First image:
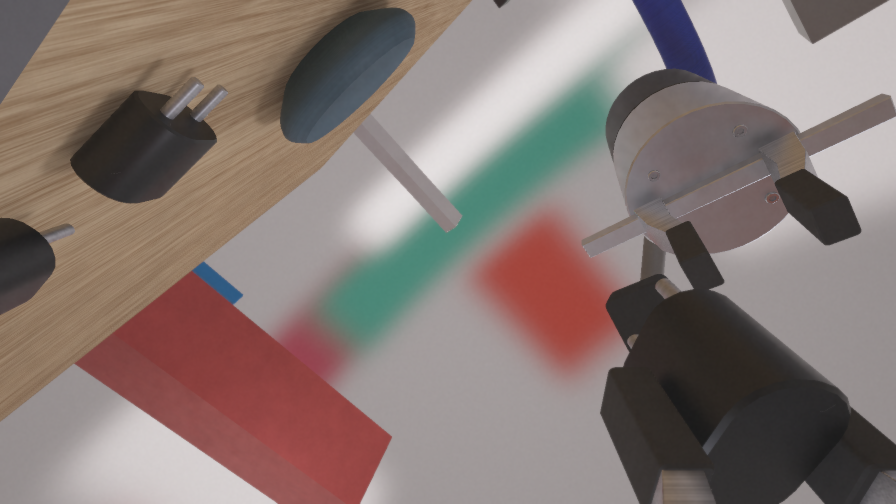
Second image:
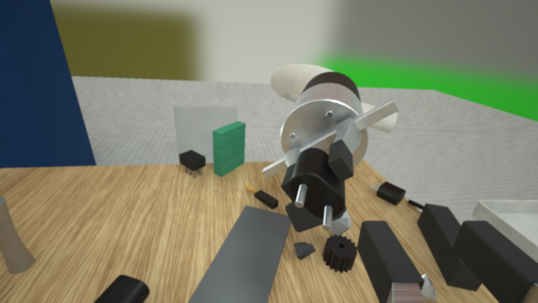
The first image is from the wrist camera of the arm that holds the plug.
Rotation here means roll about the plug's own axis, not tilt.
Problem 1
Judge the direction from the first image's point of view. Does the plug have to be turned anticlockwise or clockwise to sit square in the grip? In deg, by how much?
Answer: 14° anticlockwise
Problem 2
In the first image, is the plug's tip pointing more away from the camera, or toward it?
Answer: away
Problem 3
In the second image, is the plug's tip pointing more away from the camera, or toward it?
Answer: toward
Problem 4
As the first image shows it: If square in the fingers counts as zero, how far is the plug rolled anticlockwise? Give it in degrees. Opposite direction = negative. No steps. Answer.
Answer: -14
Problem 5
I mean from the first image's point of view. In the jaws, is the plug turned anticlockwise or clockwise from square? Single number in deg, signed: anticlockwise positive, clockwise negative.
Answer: -14
